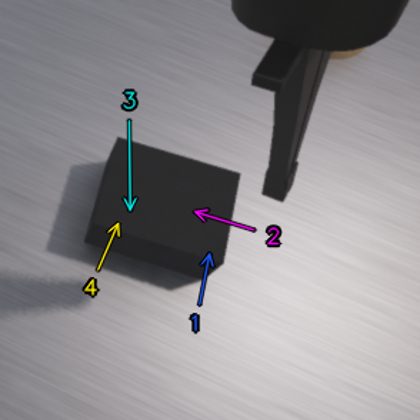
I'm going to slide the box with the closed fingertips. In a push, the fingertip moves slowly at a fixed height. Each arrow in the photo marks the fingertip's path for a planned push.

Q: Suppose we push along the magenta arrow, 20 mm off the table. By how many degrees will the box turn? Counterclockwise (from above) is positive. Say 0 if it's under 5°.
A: 0
